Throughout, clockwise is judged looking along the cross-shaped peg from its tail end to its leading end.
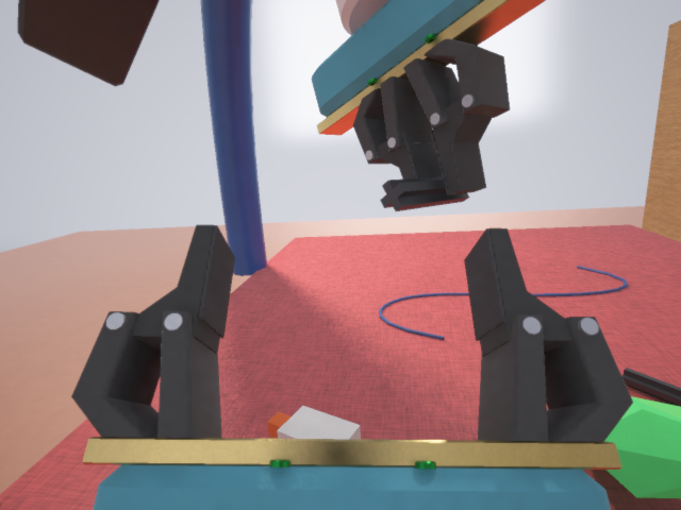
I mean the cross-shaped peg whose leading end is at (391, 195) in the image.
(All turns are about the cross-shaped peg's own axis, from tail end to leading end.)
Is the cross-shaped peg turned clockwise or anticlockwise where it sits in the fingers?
Clockwise
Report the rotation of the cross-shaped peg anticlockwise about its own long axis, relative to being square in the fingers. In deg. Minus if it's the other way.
-15
